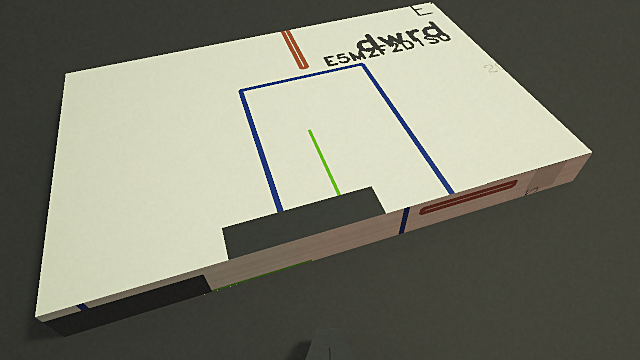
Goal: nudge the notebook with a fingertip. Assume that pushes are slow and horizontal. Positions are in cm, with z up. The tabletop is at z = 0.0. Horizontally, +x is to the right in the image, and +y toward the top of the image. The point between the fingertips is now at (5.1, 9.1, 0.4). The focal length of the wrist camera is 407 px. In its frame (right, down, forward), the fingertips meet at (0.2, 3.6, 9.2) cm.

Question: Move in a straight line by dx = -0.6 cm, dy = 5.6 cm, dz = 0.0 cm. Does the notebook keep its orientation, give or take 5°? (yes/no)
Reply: yes
